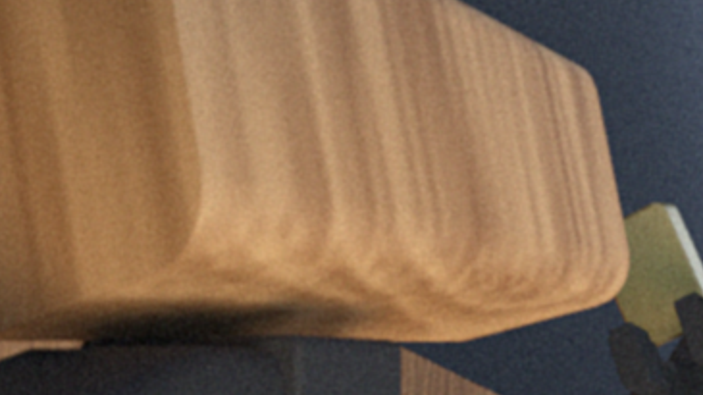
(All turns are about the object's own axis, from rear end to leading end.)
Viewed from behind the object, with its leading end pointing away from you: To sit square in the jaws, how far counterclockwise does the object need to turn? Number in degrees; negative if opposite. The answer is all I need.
-11.7
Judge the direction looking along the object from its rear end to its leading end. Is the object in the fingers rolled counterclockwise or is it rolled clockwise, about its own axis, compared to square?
counterclockwise
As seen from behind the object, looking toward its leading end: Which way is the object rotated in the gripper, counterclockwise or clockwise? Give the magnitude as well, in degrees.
11.7° counterclockwise
